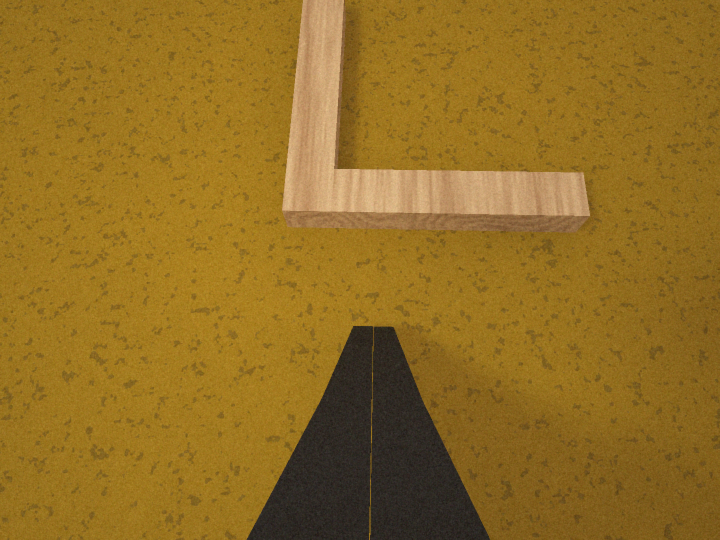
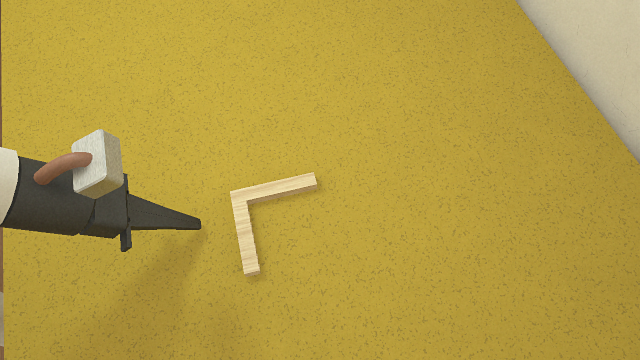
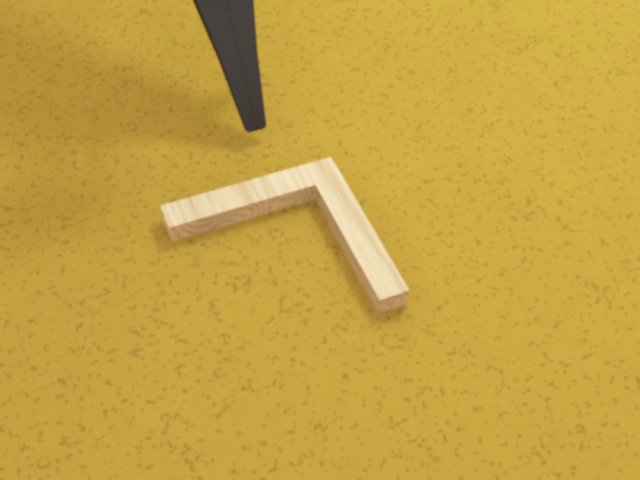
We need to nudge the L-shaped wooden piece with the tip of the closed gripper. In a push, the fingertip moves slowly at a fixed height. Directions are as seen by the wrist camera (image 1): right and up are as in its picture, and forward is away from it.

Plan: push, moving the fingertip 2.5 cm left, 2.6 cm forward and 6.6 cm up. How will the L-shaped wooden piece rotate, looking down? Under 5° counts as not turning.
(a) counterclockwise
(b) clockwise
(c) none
b
